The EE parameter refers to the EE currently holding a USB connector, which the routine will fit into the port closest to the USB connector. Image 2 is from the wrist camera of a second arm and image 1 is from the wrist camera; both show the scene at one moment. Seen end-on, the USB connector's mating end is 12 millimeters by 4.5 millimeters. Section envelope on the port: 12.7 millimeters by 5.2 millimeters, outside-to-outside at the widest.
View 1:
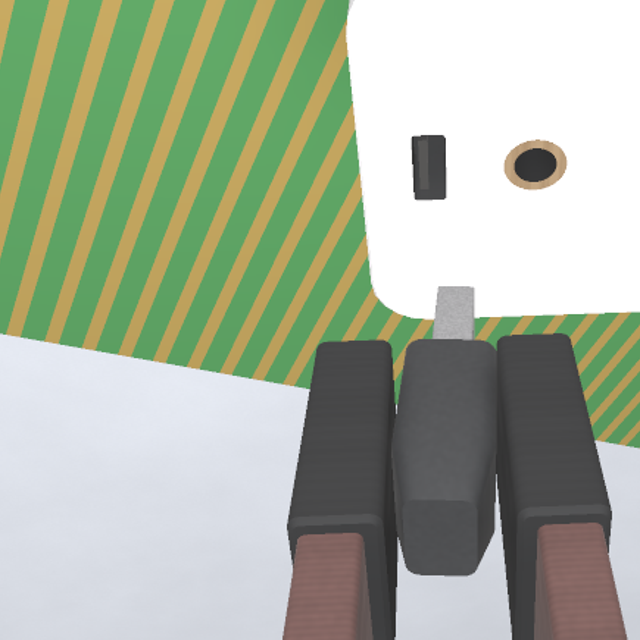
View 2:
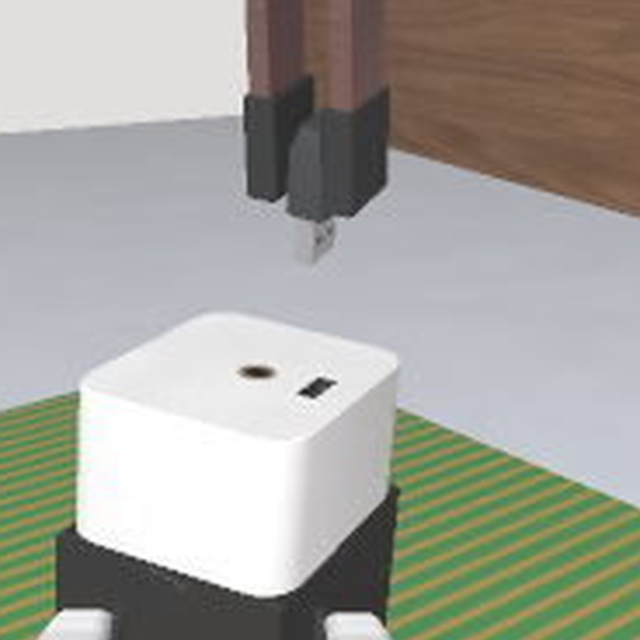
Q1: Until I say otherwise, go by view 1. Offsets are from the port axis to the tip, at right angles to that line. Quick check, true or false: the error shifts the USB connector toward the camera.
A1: True

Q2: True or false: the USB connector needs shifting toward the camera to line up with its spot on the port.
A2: False

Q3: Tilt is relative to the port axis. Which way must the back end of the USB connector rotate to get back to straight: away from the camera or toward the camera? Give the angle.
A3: Away from the camera, 11°

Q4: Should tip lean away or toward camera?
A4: toward

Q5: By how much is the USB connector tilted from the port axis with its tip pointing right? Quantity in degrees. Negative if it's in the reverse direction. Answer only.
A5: 4

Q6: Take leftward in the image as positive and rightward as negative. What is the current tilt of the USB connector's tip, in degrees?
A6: -4°
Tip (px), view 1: (456,325)
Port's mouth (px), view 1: (429,168)
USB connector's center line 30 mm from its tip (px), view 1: (442,512)
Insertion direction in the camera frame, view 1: [-0.04, -0.64, 0.77]
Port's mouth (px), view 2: (316,387)
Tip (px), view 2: (314,253)
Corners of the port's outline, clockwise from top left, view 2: (295,394), (318,377), (337,381), (314,399)
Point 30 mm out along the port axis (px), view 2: (326,268)
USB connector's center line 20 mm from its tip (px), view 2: (319,176)
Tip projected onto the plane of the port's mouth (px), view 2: (303,386)
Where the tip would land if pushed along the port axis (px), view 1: (448,163)

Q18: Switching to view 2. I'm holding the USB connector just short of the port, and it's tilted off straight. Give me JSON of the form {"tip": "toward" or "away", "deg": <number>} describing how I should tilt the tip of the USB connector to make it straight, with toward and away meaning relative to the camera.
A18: {"tip": "toward", "deg": 12}

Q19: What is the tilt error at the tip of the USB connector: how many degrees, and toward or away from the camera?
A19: 12° away from the camera
